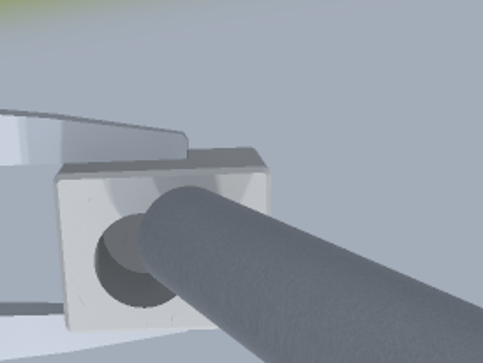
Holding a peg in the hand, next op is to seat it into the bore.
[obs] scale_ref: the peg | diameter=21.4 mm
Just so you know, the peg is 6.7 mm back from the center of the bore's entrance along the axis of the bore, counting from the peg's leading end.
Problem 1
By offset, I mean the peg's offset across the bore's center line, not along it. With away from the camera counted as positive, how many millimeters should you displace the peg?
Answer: 7.4 mm
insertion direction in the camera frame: [0.02, -0.40, 0.92]
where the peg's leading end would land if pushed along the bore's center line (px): (184,229)
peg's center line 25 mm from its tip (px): (239,268)
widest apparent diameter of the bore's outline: 98 px
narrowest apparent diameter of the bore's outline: 94 px
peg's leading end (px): (185,237)
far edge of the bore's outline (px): (142,307)
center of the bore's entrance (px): (142,261)
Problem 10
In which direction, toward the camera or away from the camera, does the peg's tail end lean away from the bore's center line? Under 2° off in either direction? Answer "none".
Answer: none
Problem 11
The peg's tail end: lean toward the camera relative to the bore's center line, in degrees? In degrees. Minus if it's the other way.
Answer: 1
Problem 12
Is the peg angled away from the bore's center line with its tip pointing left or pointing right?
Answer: left
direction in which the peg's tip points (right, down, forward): [-0.35, -0.36, 0.86]
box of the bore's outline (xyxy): [94, 213, 191, 307]
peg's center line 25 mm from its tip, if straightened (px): (188,272)
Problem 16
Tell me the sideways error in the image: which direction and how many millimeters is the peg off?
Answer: Right, 9.1 mm
